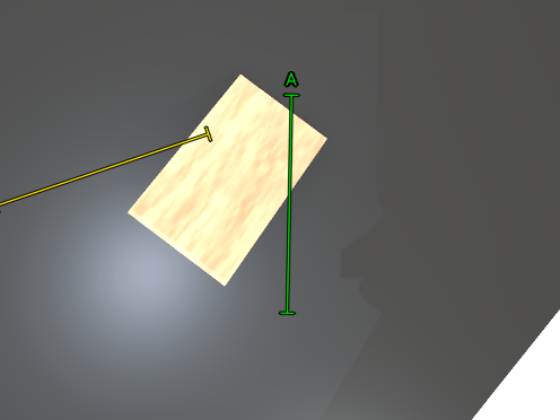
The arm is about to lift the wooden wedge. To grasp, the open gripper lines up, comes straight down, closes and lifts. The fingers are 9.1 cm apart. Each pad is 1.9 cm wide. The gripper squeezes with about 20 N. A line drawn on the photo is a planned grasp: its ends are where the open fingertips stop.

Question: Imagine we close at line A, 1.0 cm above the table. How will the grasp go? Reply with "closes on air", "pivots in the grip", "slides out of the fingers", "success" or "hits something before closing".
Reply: slides out of the fingers
